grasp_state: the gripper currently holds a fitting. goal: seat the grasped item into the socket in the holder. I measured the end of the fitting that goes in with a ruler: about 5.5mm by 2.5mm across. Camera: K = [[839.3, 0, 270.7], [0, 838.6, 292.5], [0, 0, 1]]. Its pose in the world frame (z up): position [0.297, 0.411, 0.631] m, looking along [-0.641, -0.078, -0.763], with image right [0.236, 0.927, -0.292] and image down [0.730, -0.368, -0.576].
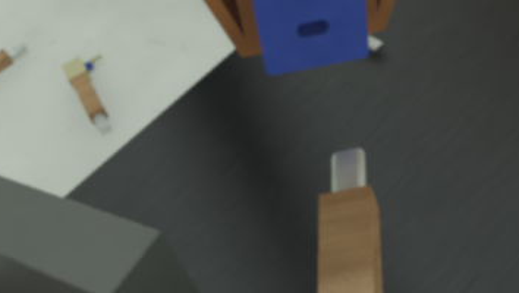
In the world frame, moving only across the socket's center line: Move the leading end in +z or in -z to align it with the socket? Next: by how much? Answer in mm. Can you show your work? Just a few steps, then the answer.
Move right ≈ -1.3 mm, along [0.15, 0.99, -0.07]
Move away from the camera ≈ -8.9 mm, along [0.01, -0.07, -1.00]
z: -1.3 × -0.07 + -8.9 × -1.0 = 9.0 mm
Final answer: +z, 9.0 mm

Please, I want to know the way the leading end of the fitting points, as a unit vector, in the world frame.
[-0.95, 0.30, 0.03]

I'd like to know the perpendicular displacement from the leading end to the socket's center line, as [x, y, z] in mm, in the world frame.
[-0.2, -0.6, 9.0]

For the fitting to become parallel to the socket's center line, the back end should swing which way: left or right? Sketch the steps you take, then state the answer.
Leading end at (348, 155)
20 mm back along its center line: (350, 250)
If it were straight, that would be at (368, 242)
The difference has a component of 19.8 px left
At about 6.63 px/mm, that's 19.8 / 6.63 = 3.0 mm
Its back end leans asin(3.0 / 20) = 9° that way, so its leading end points right
Final answer: Right

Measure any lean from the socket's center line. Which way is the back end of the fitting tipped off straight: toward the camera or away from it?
The back end is tipped away from the camera.

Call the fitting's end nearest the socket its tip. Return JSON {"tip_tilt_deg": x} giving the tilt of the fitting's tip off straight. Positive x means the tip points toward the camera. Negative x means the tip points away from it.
{"tip_tilt_deg": 3}

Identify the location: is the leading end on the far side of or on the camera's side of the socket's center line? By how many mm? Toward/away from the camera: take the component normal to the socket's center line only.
Far side, 8.9 mm

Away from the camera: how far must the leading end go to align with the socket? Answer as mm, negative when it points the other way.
-8.9

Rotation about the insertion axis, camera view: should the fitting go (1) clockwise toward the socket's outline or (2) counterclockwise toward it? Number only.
1

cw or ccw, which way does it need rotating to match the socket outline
cw
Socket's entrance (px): (312, 28)
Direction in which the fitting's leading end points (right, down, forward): [0.04, -0.82, 0.57]
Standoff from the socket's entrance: 24.3 mm
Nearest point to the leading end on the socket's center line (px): (331, 115)
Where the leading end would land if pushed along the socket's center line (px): (328, 67)
